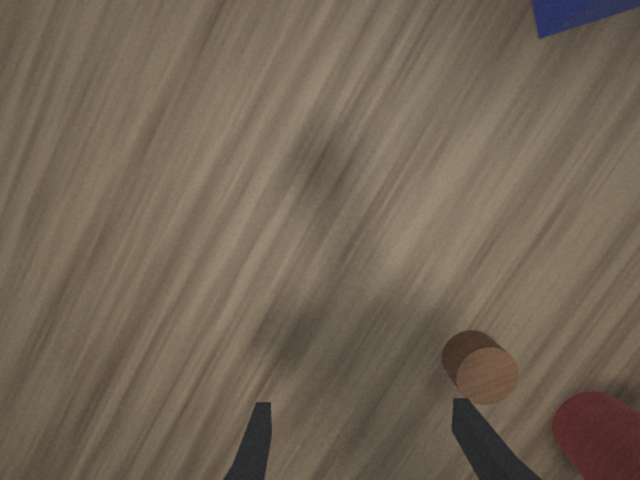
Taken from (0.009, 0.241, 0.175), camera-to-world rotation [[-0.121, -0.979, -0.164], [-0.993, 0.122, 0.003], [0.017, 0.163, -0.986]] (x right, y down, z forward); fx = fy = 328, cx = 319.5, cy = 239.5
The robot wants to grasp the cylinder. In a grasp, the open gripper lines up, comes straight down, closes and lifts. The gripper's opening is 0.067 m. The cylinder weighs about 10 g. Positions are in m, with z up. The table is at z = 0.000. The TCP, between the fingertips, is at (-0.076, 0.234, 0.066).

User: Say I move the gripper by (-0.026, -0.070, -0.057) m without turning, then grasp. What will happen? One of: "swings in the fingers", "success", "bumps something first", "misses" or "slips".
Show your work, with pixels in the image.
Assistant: Open fingertips: (416, 373) and (537, 370)
Their height above the table: 0.010 m
Way in: clear.
The fingers overlap it by 0.011 m from their tips.
Width at the pads: 0.032 m
Once gripped, the pads press on it head-on.
Weight: about 10 g
Center of mass: (477, 366), 0.004 m horizontally from the middle of where it's gripped
The pads can hold that.
Answer: success
